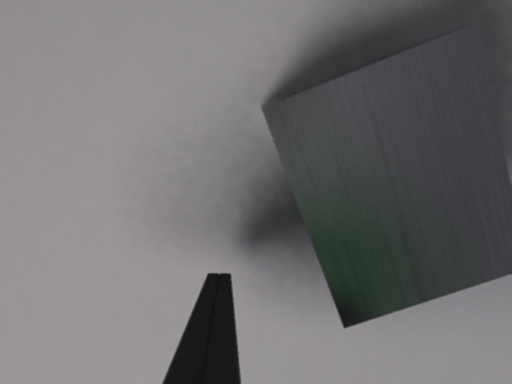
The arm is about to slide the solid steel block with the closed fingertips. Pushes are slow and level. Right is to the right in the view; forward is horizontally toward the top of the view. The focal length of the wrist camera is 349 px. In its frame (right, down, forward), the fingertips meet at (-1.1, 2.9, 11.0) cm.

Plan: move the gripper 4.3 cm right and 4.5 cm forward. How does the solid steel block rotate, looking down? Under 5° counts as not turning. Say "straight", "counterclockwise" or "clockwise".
clockwise
